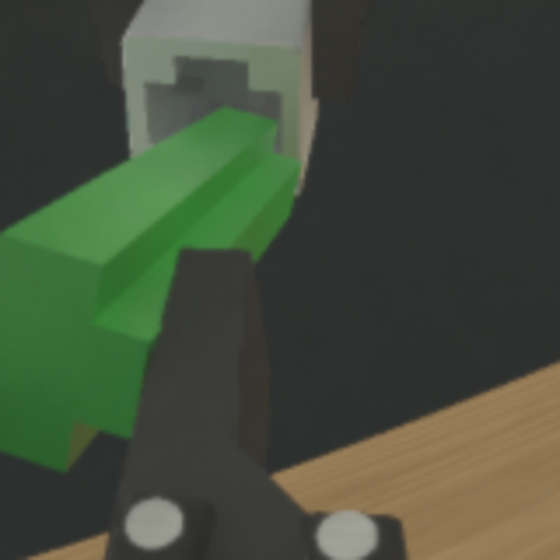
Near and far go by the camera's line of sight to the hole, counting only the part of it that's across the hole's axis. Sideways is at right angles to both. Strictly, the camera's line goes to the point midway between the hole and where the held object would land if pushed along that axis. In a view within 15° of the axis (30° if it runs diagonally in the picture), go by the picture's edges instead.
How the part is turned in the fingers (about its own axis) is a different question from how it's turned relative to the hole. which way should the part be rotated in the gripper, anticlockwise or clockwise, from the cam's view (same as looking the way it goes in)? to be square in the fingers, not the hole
anticlockwise

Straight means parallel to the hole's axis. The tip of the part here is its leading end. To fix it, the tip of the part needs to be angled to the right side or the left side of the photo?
It needs to be angled to the left side.

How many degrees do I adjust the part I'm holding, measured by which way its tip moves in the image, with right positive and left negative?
-9°

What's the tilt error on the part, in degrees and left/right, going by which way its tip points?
9° right

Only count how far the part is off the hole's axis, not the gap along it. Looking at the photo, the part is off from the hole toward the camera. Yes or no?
No

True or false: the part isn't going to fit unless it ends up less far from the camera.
True

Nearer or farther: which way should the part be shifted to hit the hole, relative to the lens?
Nearer

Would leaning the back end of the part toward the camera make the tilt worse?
Yes

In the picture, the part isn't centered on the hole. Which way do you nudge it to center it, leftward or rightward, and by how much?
Leftward, 7.3 mm

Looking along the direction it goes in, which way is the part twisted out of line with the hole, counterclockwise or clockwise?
It's twisted 10° clockwise out of line.
